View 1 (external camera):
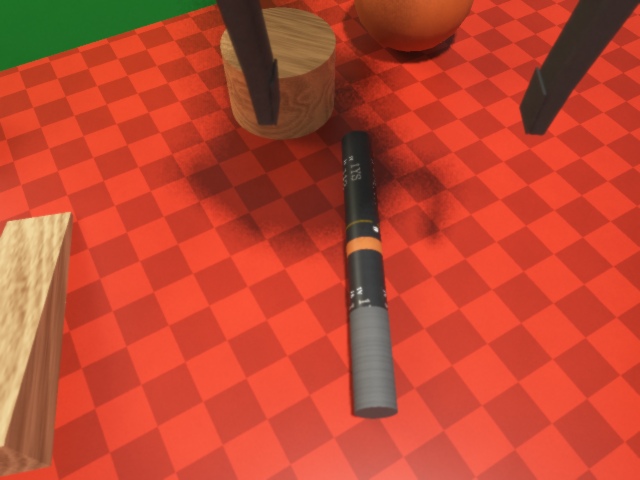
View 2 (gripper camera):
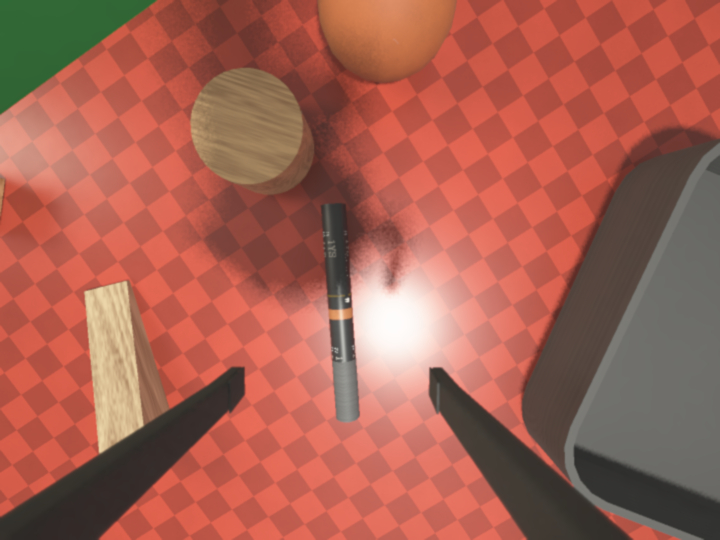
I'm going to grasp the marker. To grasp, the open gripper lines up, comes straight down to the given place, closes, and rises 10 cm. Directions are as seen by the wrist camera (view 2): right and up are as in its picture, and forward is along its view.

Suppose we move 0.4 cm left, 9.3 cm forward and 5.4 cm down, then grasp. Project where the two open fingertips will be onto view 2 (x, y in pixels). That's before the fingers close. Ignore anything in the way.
(286, 414) and (393, 415)

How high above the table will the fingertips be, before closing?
0.8 cm

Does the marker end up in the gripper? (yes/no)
yes
